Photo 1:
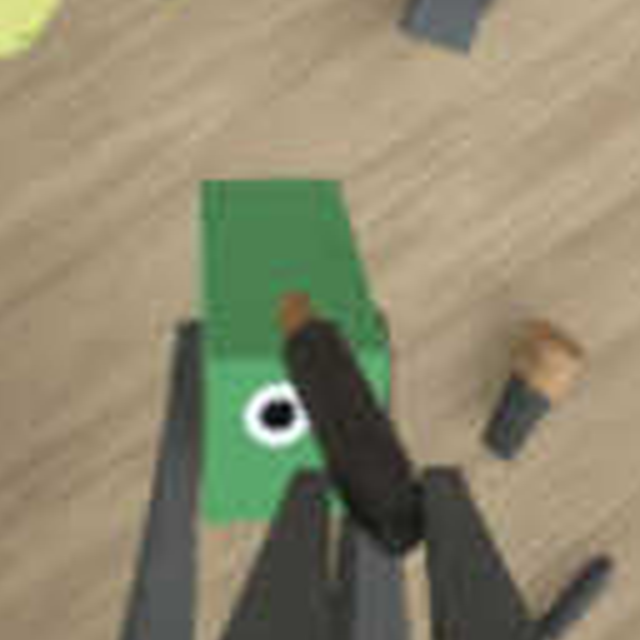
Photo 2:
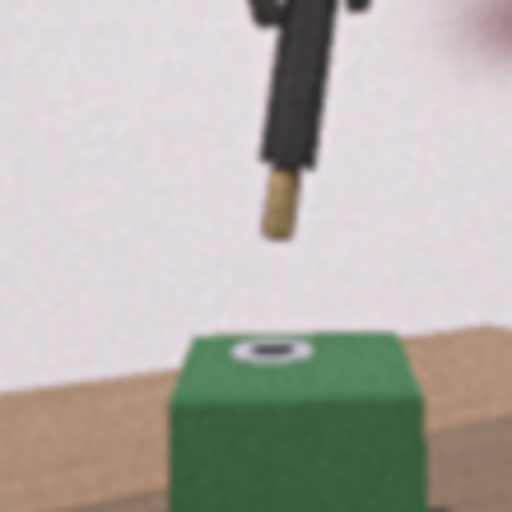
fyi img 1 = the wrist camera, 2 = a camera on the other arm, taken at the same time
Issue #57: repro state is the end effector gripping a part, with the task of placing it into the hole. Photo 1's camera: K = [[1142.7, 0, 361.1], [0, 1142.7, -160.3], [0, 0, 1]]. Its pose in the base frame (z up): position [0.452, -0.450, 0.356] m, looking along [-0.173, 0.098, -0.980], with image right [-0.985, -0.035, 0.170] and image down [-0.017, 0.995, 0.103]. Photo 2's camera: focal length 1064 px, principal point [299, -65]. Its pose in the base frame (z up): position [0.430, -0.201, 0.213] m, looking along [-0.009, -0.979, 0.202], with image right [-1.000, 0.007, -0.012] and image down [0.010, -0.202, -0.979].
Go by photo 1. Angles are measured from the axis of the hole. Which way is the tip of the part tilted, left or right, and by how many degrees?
Left, 9 degrees
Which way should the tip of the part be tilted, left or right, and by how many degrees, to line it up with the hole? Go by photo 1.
Right, 9 degrees
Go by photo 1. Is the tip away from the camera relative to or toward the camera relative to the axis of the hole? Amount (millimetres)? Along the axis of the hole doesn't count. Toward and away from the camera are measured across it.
toward, 24.2 mm
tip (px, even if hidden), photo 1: [292, 305]
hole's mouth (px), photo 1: [278, 414]
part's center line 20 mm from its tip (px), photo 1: [333, 392]
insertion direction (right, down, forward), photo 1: [-0.16, -0.18, 0.97]
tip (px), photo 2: [276, 240]
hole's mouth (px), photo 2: [272, 350]
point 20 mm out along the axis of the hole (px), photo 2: [269, 188]
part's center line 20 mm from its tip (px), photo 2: [295, 106]
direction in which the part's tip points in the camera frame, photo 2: [-0.14, 0.98, -0.14]
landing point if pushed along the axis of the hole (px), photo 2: [277, 306]
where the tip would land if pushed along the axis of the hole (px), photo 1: [286, 269]
